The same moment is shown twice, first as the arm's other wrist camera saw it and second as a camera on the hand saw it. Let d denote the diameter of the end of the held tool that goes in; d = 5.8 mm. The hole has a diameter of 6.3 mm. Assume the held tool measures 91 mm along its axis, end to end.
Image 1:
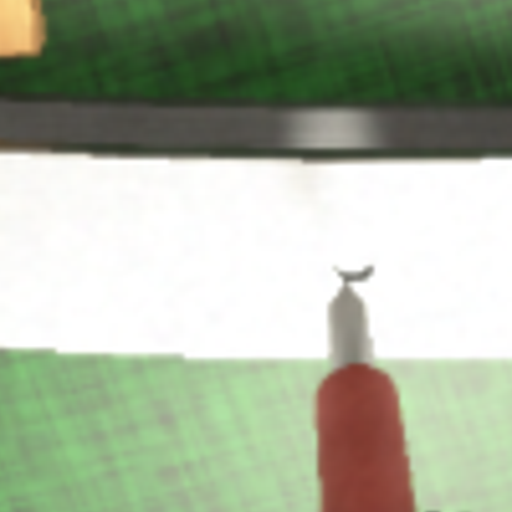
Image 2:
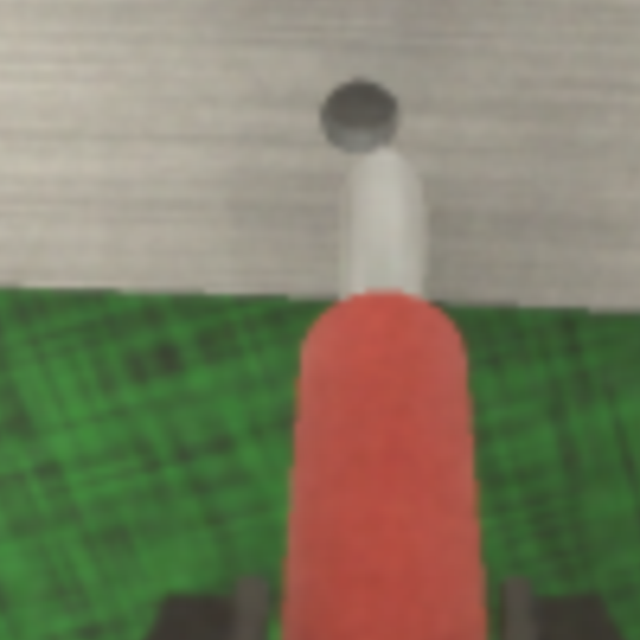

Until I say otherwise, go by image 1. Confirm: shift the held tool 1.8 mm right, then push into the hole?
Yes. It's already straight, so go ahead.
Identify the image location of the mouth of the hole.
[354, 265]
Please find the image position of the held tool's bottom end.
[344, 284]
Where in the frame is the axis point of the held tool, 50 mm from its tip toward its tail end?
[363, 459]
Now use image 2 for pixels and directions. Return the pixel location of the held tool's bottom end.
[383, 147]
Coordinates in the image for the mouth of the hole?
[360, 118]
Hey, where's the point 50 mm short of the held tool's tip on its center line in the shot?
[383, 491]
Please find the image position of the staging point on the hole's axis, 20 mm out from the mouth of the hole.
[357, 219]
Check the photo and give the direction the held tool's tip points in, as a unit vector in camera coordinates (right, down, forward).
[0.00, -0.50, 0.86]
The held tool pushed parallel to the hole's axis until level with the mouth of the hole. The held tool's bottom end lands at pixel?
[383, 117]
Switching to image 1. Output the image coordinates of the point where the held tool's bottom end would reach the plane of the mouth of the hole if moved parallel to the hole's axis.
[342, 266]
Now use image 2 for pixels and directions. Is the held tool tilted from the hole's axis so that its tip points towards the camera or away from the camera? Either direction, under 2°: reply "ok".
ok
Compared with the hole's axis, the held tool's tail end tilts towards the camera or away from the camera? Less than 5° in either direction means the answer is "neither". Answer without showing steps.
neither
